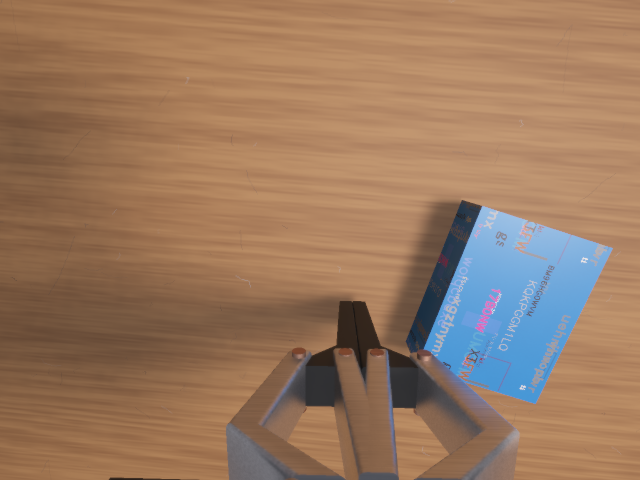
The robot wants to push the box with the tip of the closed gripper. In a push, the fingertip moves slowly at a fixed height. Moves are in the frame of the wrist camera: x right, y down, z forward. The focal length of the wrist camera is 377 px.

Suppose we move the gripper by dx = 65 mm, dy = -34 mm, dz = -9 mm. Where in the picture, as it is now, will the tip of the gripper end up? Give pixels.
(503, 243)

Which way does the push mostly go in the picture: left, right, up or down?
right

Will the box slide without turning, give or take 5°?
No.

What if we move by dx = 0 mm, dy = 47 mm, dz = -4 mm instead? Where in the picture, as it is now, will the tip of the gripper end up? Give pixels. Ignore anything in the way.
(352, 421)
